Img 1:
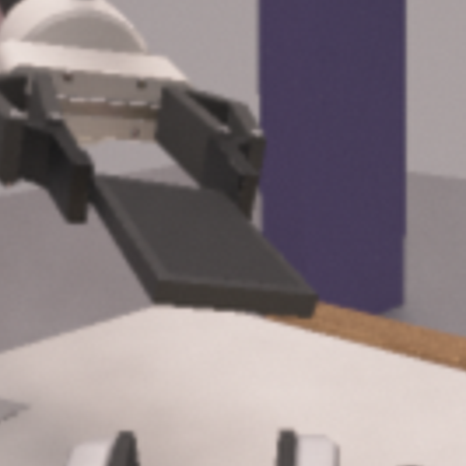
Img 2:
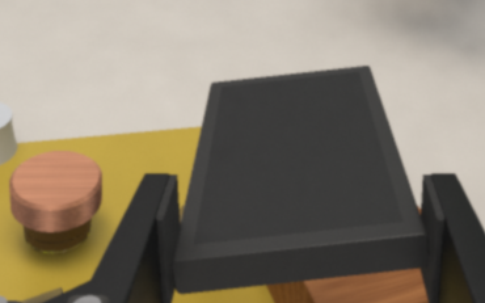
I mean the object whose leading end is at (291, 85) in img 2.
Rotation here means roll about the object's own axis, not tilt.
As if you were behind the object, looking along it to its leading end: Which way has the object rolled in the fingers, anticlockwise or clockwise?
Anticlockwise
